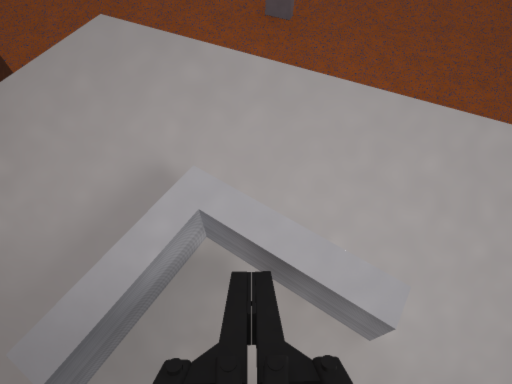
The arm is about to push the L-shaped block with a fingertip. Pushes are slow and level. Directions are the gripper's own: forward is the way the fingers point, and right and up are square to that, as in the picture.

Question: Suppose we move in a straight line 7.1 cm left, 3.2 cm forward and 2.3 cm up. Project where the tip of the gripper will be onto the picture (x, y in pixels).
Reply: (111, 209)

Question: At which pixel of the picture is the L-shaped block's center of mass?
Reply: (215, 262)

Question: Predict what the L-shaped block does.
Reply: It slides along with almost no turn.

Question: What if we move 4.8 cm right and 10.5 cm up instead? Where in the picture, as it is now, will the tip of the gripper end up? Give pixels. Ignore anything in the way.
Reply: (397, 14)

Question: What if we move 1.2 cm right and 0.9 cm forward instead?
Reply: (276, 272)

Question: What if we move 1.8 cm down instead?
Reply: (251, 318)
